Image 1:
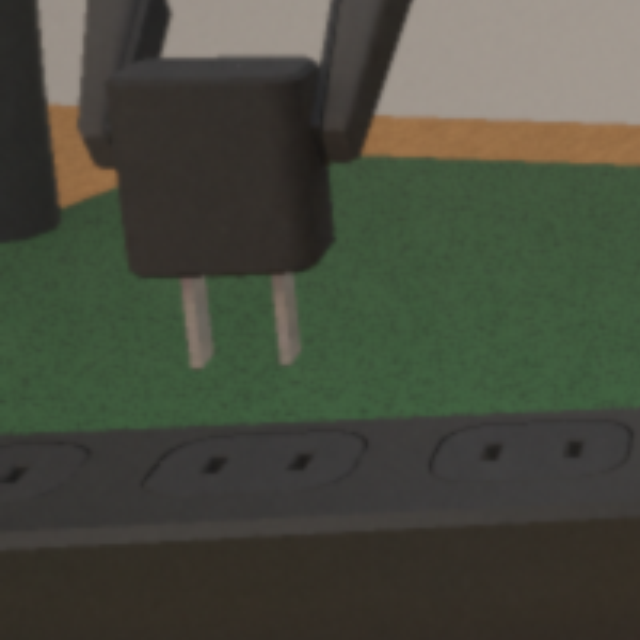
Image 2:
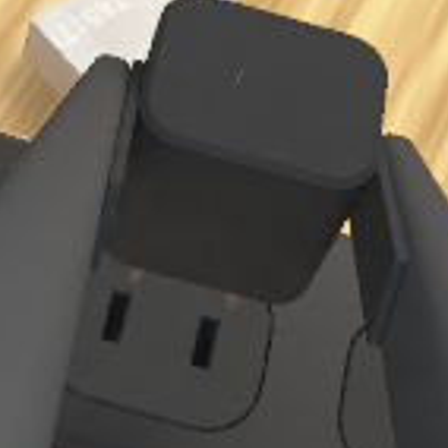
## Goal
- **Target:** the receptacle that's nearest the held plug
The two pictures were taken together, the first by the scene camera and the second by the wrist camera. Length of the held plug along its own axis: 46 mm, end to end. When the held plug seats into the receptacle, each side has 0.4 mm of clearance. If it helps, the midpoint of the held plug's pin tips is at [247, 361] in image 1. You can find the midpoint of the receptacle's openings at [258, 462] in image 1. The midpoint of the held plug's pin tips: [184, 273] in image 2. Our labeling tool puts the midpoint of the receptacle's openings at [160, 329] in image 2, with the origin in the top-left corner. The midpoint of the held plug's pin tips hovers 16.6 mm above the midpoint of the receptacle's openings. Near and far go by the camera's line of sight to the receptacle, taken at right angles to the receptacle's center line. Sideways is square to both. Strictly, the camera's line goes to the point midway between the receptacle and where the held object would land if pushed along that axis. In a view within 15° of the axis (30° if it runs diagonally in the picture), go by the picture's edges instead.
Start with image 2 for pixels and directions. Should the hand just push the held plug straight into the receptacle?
Yes. It's lined up and straight, so guide it straight in.

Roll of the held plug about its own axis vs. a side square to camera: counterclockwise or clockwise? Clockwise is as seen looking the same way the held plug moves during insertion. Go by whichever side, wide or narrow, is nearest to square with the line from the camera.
counterclockwise
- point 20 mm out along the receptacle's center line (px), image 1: [245, 340]
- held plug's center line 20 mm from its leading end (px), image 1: [233, 235]
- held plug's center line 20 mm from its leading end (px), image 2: [218, 198]
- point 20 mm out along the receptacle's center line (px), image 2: [190, 262]
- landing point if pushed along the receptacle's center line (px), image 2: [160, 328]
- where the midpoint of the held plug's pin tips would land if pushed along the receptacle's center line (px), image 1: [258, 462]
